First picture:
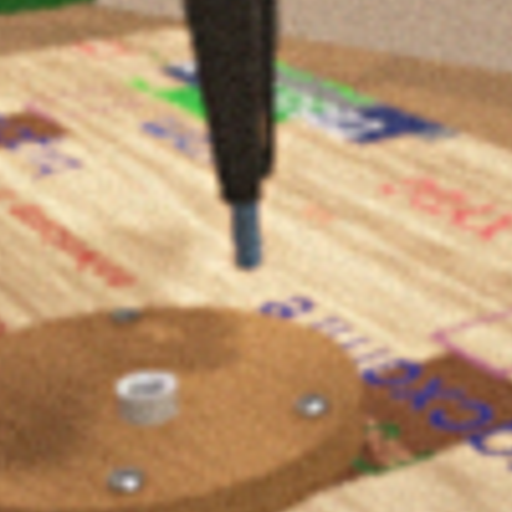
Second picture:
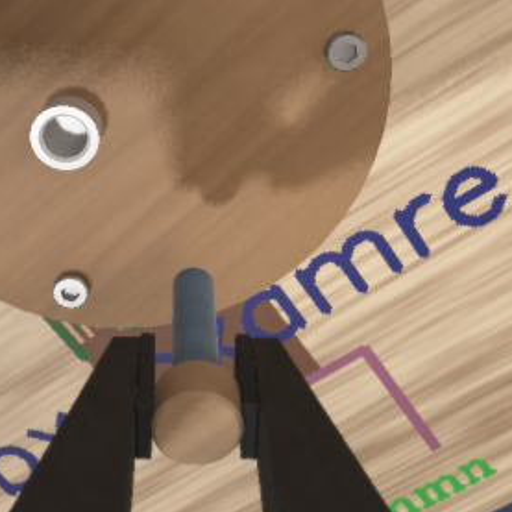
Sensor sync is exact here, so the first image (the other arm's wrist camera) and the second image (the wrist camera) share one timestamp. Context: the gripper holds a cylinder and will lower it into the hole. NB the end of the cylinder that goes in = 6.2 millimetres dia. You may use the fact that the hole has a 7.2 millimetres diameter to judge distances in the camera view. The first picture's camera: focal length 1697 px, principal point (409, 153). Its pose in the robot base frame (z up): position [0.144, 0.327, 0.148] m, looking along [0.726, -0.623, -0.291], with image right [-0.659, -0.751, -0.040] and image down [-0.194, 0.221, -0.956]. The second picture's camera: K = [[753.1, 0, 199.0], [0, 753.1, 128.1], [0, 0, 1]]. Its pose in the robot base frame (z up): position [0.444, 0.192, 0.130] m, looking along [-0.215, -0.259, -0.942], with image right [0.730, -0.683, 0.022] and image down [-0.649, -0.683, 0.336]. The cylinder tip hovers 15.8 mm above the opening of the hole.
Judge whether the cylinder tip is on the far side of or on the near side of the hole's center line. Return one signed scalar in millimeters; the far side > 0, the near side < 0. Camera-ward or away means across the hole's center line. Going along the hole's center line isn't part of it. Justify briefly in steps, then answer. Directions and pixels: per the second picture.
The second picture: tip at (193, 285), hole at (64, 138)
The first picture: tip at (248, 265), hole at (146, 385)
Let g be the gap along the axis, d the offset away from the second picture's camera, and s the offset to the right in the second picture
s ≈ 23.4 mm
In the second picture it looks 13.2 mm out along the axis: 0.38 g + 0.9 d - 0.23 s = 13.2
In the first picture it looks 21.1 mm out along the axis: 0.91 g - 0.16 d + 0.38 s = 21.1
Solving: g = 15.9 mm, d = 13.9 mm
Answer: 13.9
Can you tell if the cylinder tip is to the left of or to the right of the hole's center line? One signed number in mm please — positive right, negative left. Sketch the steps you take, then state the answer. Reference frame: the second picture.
Tip at (193, 285), hole at (64, 138)
Gap along the axis ≈ 15.8 mm
Pushed straight in, it lands at (192, 236)
Its miss has a component of 141.0 px right
Scale that way ≈ 6.03 px/mm
Offset = 141.0 / 6.03 = 23.4 mm
Answer: 23.4
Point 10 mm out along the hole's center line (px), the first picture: (142, 336)
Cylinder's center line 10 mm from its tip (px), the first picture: (245, 217)
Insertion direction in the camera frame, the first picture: [0.04, 0.96, 0.29]
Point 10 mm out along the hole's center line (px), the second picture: (54, 161)
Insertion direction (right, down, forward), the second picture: [-0.02, -0.34, 0.94]
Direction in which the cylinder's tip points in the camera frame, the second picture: [-0.02, -0.34, 0.94]
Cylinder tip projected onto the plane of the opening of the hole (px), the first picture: (254, 339)
